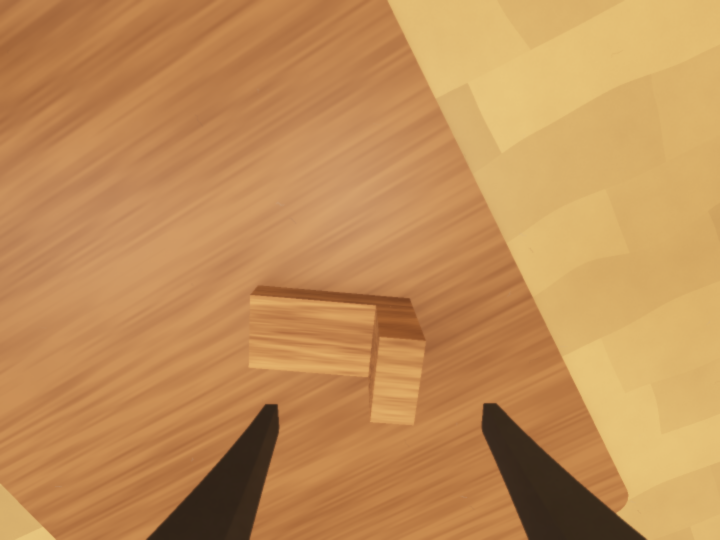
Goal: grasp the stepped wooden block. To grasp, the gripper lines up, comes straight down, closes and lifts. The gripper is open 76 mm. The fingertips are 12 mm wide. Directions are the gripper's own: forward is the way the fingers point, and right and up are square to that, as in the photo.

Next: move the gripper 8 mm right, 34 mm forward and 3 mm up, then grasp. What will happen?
It's held firmly, and lifts cleanly.

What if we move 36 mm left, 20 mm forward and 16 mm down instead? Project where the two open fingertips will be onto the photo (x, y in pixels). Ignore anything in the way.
(207, 419) and (383, 419)

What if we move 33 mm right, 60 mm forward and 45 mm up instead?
(364, 260) and (518, 259)
